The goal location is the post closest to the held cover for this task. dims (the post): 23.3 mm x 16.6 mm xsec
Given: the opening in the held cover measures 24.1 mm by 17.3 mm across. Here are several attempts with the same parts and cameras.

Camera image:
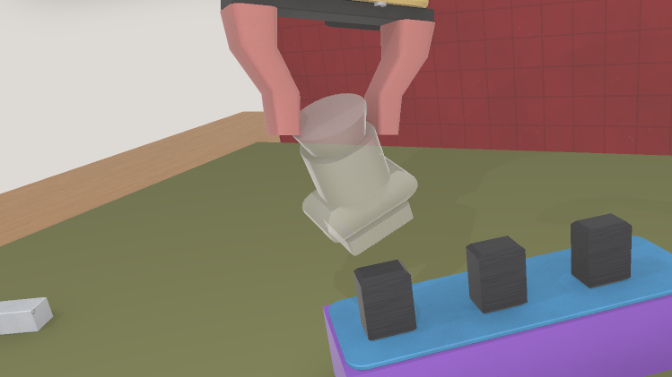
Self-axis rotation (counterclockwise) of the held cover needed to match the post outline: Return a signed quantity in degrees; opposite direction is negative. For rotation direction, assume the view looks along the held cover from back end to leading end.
-14.6
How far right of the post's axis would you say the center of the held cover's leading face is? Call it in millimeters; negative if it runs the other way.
-2
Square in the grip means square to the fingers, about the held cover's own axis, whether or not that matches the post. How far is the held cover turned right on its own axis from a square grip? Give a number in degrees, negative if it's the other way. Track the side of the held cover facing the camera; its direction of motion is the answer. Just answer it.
5.8
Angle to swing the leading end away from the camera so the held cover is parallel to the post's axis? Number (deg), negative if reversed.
-18.4
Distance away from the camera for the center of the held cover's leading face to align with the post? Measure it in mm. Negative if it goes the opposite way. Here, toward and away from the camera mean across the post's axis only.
-15
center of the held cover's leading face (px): (370, 224)

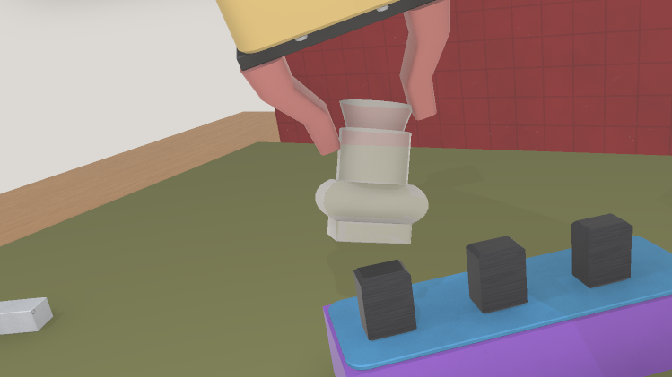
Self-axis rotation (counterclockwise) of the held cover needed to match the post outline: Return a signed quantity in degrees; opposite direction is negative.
-0.1
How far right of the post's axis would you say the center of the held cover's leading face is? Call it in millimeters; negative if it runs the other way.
-4
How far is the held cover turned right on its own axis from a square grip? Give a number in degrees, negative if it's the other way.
11.9
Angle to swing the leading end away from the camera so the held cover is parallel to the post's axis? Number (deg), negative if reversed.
15.8
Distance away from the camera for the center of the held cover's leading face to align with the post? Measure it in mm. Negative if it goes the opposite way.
-5
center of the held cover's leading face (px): (367, 238)

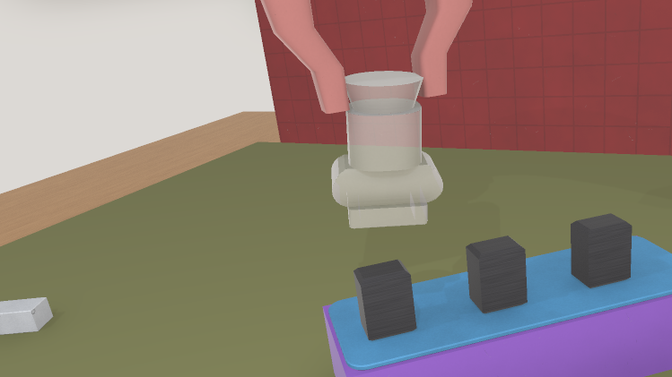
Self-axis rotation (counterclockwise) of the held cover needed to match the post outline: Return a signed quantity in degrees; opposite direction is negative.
9.4
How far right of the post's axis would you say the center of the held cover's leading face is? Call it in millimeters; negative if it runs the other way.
6
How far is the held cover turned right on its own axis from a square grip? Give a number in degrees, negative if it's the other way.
-9.6
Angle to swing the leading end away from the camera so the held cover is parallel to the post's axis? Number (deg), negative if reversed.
-2.9
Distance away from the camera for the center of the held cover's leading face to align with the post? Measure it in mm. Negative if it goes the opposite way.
-5
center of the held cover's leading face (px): (386, 214)

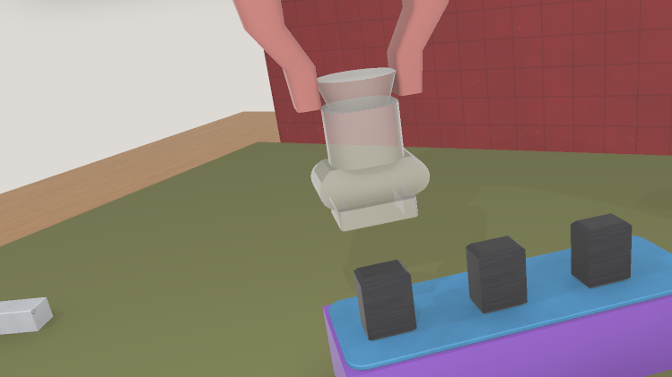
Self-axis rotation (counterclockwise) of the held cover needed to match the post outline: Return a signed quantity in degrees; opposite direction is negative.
0.0
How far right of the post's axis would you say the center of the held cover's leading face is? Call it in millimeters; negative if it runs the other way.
0
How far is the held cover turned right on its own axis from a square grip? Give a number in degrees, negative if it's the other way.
0.0
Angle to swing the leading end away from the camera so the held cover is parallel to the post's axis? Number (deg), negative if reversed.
0.0
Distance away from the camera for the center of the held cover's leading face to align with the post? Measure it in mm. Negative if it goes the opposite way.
0
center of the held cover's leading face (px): (373, 214)

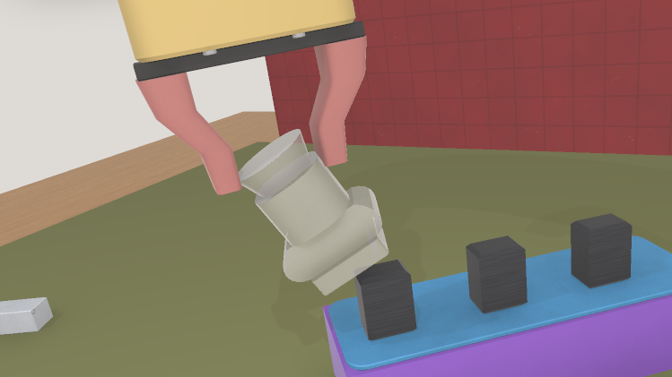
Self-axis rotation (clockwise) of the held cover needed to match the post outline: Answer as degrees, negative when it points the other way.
-9.0
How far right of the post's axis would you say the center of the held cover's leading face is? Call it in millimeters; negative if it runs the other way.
-11
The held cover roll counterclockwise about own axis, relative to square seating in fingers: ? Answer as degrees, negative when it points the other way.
-18.1
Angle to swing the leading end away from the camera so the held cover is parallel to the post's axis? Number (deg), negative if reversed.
-3.4
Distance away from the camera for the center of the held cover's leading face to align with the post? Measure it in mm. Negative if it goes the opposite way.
6
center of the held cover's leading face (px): (354, 261)

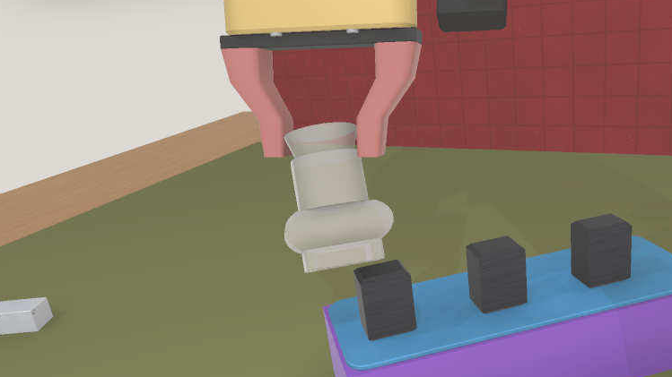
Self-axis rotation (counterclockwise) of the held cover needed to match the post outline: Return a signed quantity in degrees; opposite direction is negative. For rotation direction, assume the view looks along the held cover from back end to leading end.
0.6
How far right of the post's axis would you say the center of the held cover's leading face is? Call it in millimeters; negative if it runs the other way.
-16
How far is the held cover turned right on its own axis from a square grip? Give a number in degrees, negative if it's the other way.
21.3
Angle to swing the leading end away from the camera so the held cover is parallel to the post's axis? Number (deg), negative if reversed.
26.2
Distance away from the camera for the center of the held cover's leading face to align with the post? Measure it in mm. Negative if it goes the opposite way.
5
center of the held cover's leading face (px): (343, 265)

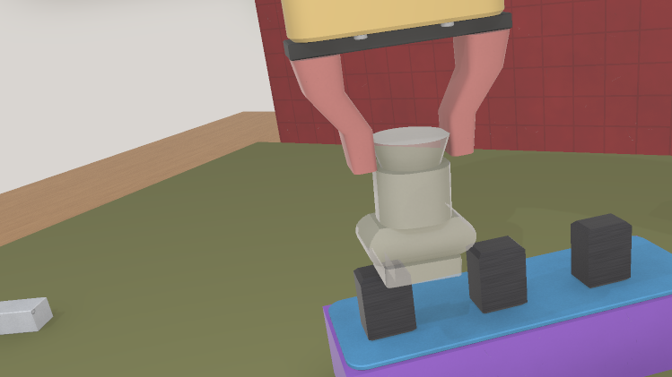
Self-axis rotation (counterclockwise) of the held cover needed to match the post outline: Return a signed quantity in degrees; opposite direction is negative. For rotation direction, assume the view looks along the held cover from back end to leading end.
0.0
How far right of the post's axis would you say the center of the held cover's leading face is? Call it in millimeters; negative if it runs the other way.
16
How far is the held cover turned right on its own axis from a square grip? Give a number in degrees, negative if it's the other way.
0.0
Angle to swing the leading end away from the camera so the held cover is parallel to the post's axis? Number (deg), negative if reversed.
0.5
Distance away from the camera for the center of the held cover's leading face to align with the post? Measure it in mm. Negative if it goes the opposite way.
7
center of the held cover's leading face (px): (416, 269)

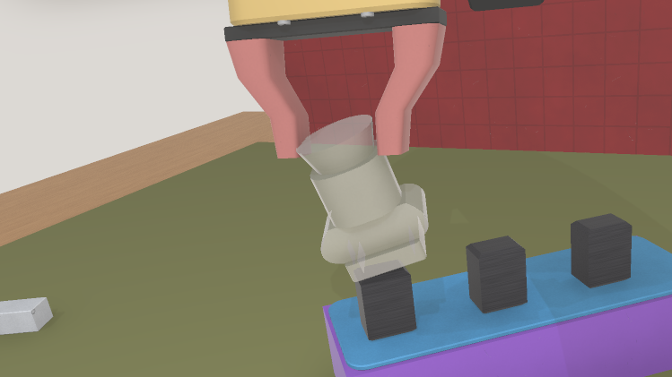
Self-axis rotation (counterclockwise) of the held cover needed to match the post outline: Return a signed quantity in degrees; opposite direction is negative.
16.5
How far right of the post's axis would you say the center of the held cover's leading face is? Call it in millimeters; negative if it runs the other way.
5
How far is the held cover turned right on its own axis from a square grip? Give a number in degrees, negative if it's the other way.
13.3
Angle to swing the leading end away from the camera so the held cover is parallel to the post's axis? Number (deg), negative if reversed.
-4.4
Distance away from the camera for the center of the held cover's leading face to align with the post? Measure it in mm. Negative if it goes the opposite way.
5
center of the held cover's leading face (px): (389, 255)
